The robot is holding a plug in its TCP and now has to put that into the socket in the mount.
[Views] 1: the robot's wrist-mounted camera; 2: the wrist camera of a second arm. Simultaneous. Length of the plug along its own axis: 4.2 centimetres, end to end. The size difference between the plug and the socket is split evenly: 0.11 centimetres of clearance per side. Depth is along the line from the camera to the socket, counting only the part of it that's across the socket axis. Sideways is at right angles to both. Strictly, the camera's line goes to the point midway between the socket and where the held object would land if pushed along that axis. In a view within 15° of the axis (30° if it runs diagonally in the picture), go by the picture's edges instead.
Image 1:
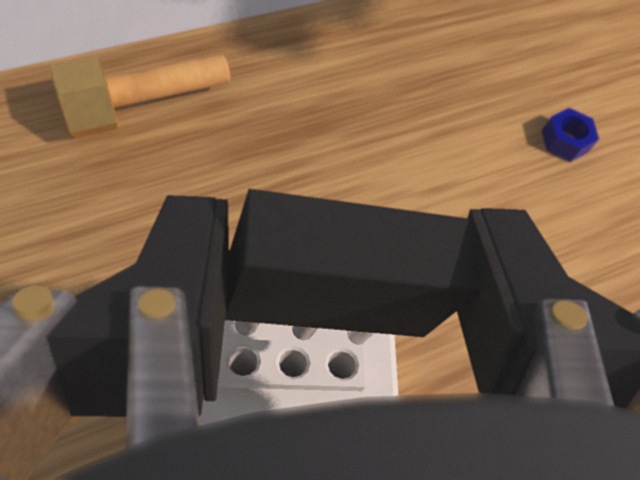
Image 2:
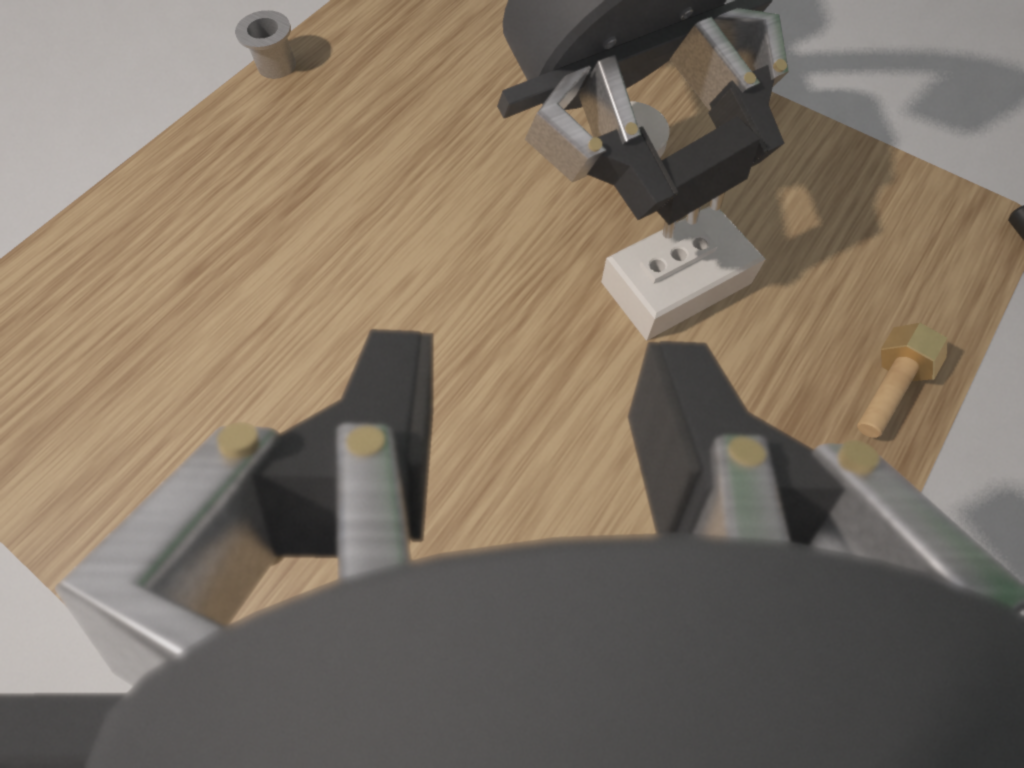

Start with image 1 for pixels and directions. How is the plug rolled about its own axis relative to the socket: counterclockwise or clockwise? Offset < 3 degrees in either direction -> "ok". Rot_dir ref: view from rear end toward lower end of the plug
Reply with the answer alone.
ok
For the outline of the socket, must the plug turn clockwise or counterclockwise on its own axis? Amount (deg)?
0 degrees
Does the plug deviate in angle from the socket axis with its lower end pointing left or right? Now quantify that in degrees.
8 degrees left
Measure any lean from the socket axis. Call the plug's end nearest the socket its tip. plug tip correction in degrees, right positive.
8
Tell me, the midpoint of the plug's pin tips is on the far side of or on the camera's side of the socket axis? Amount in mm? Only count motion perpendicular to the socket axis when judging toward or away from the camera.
0.1 mm to the camera's side
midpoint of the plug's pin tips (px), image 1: (302, 329)
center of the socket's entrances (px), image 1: (293, 362)
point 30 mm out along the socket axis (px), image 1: (306, 317)
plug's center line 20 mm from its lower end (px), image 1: (328, 293)
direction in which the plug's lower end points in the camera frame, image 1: [-0.26, 0.45, 0.86]
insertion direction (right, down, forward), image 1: [-0.12, 0.47, 0.87]
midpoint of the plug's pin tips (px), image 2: (692, 219)
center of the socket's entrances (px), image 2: (679, 253)
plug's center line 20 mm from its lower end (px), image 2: (698, 189)
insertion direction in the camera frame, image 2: [0.01, 0.43, 0.90]
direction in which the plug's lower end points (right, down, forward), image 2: [0.13, 0.37, 0.92]
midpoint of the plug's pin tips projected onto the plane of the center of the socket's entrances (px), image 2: (679, 253)
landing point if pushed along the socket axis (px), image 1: (293, 363)
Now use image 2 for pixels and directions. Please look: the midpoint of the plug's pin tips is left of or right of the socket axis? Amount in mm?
0.1 mm left
